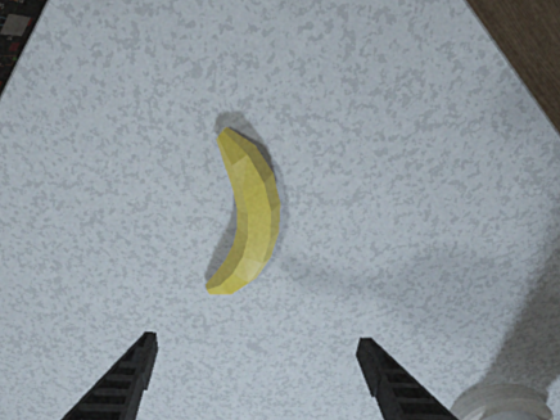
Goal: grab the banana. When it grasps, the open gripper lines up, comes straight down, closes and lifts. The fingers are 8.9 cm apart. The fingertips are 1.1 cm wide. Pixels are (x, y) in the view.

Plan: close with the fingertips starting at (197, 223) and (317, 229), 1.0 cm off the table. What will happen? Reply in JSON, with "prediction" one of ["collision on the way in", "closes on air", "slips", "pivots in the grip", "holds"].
{"prediction": "holds"}
